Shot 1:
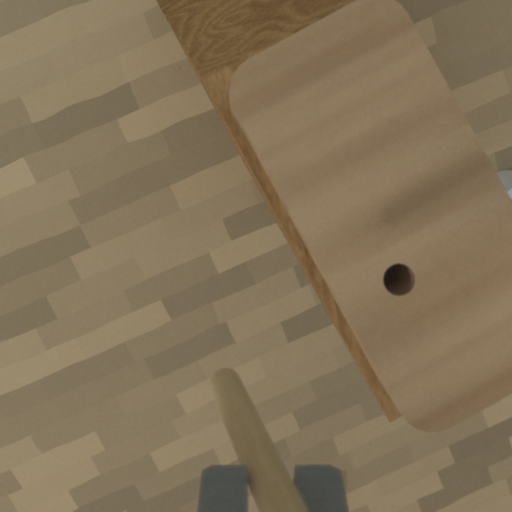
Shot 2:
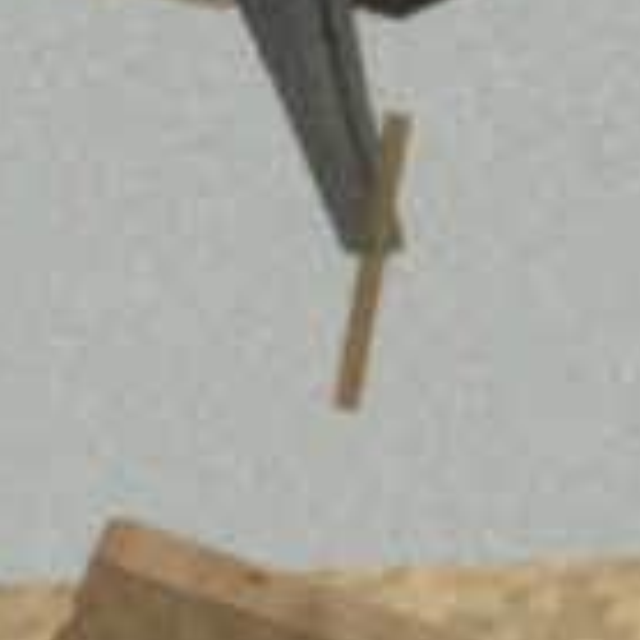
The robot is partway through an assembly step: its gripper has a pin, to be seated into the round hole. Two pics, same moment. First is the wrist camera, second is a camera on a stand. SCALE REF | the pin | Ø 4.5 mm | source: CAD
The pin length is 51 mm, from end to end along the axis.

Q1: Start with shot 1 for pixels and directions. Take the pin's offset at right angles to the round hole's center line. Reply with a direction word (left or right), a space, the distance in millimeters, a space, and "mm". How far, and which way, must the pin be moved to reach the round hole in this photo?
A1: right 29.8 mm
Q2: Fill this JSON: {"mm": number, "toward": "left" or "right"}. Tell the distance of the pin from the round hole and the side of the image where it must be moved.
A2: {"mm": 29.8, "toward": "right"}
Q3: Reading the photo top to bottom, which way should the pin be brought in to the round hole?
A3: Toward the top
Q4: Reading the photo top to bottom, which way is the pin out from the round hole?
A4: Toward the bottom
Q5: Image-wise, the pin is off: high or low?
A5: Low
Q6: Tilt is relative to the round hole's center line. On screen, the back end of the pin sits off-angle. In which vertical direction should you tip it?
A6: Up
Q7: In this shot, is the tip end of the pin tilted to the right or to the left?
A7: It's tilted to the left.
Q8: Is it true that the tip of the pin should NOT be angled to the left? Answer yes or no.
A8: yes
